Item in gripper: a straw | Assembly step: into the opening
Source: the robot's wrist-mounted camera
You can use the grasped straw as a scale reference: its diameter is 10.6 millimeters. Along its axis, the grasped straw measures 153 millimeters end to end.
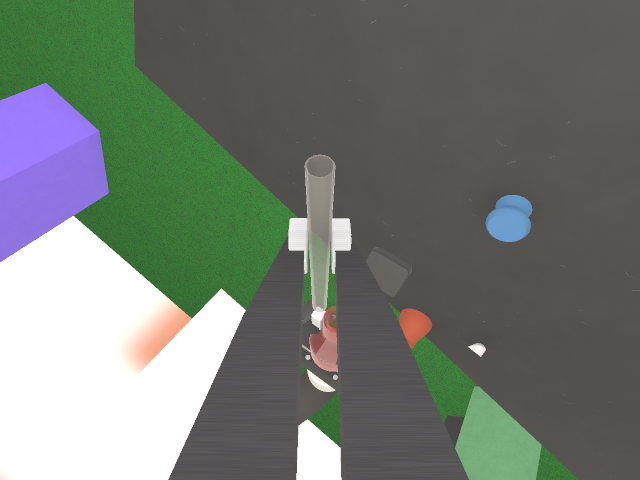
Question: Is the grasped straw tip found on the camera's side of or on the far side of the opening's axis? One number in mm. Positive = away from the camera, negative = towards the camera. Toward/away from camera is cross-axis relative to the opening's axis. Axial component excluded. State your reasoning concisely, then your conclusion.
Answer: Tip at (319, 305), opening at (336, 319)
Gap along the axis ≈ 3.7 mm
Pushed straight in, it lands at (319, 306)
Its miss has a component of 11.1 px away from the camera
Scale that way ≈ 1.32 px/mm
Offset = 11.1 / 1.32 = 8.4 mm
Answer: 8.4
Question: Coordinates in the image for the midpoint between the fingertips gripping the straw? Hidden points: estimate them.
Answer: (319, 224)
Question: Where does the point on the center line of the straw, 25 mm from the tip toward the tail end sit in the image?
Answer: (319, 293)
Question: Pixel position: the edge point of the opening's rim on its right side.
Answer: (346, 320)
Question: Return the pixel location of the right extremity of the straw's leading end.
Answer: (326, 305)
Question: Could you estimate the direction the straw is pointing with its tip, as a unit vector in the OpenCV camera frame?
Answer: [0.00, 0.48, 0.88]
